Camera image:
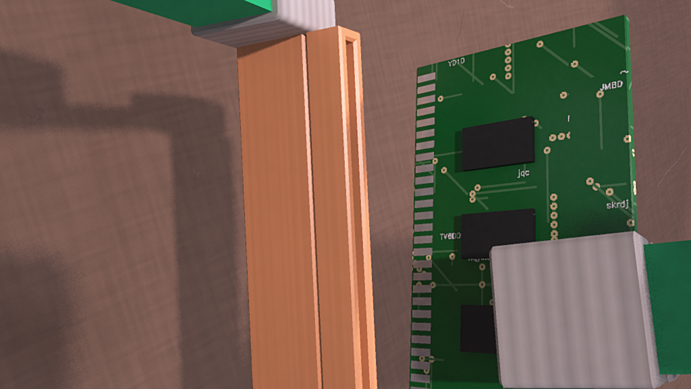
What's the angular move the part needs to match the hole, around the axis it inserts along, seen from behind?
12 degrees counterclockwise

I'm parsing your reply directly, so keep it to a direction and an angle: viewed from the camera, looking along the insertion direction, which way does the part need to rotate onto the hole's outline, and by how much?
counterclockwise 12°

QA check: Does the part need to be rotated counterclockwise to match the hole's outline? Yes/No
Yes

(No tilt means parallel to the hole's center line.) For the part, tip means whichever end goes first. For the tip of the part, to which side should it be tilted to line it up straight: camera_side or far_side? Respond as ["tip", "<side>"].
["tip", "camera_side"]

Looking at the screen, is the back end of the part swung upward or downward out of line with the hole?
upward

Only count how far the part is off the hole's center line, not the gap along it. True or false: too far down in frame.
True

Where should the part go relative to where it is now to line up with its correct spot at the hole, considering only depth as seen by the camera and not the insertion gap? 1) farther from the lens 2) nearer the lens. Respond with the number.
2

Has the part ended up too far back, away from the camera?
Yes
